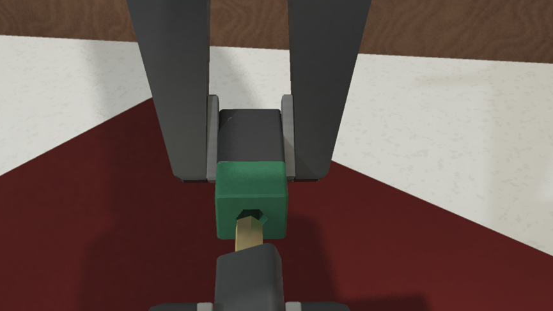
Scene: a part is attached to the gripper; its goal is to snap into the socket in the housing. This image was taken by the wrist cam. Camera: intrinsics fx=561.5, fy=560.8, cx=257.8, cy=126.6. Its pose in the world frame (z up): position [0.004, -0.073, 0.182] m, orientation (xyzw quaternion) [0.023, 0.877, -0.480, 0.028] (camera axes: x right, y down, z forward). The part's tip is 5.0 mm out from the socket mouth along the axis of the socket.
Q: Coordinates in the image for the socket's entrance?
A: [251, 219]
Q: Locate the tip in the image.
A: [248, 225]
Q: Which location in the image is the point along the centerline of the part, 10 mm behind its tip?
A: [249, 273]
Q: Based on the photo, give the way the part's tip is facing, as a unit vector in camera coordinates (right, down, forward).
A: [-0.02, -0.55, 0.83]
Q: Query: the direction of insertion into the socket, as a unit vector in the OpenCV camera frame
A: [-0.02, -0.64, 0.77]
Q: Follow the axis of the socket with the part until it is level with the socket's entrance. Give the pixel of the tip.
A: [248, 202]
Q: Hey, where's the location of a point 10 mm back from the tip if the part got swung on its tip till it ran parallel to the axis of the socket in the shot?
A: [249, 277]
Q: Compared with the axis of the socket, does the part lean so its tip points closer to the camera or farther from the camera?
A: farther
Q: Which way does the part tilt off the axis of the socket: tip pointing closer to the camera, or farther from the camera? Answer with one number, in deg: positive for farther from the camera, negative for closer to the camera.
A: 5.9
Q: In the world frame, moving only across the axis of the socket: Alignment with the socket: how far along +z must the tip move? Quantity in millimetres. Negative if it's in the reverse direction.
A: -4.1
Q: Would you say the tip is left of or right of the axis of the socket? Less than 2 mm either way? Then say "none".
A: none
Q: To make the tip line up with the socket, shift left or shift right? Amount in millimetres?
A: 0.5 mm right
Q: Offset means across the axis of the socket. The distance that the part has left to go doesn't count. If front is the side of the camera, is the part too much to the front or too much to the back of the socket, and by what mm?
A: Too much to the front, 4.1 mm.
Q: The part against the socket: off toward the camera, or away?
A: toward the camera
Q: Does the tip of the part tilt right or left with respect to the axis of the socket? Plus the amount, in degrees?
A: 0.3 deg right
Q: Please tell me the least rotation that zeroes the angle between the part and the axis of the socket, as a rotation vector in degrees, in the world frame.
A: [-6, 0, 0]
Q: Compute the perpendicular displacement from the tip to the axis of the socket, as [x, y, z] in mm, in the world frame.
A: [-0.2, -0.5, -4.1]
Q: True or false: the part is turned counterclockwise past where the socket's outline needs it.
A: True
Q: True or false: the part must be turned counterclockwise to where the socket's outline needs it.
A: False
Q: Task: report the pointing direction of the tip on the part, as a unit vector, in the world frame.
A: [0.00, -1.00, 0.02]
